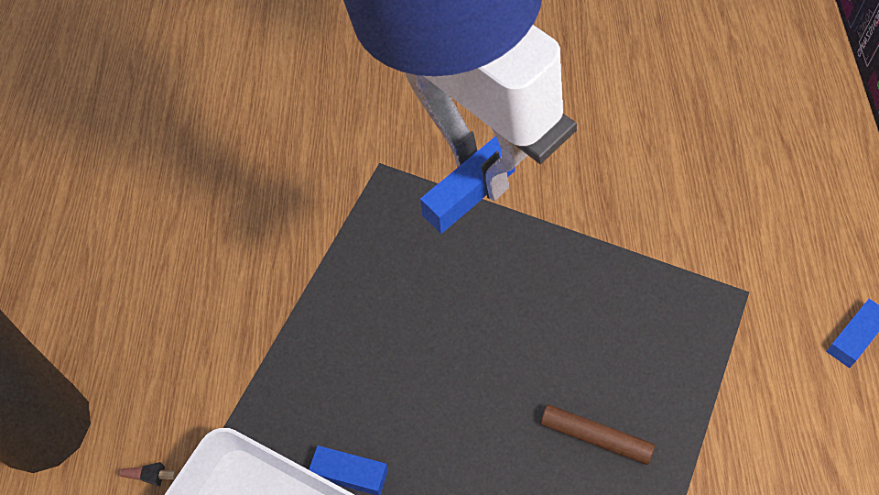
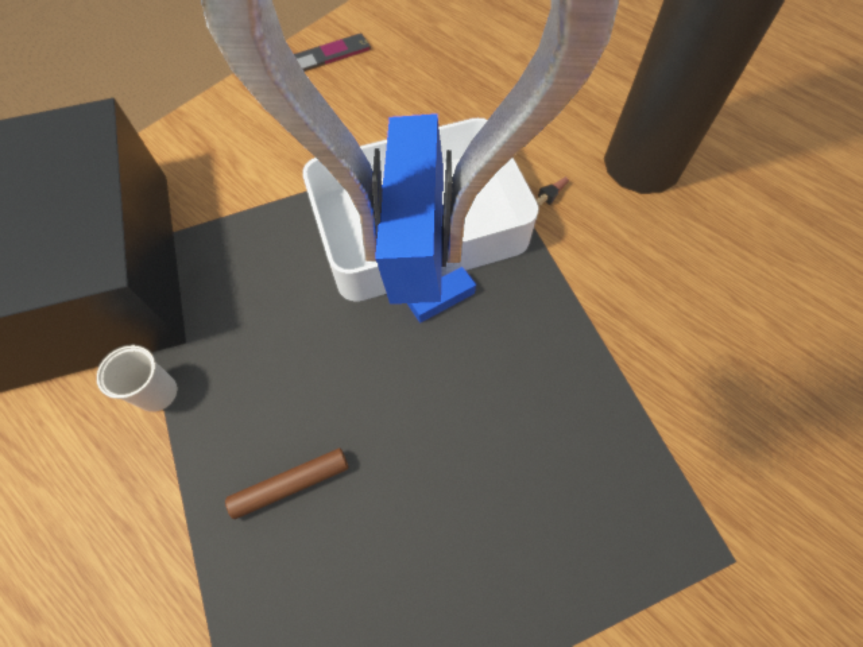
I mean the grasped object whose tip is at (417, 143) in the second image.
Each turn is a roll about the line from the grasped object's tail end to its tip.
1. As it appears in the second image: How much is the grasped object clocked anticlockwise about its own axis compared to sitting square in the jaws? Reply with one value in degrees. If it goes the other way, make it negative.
7.8
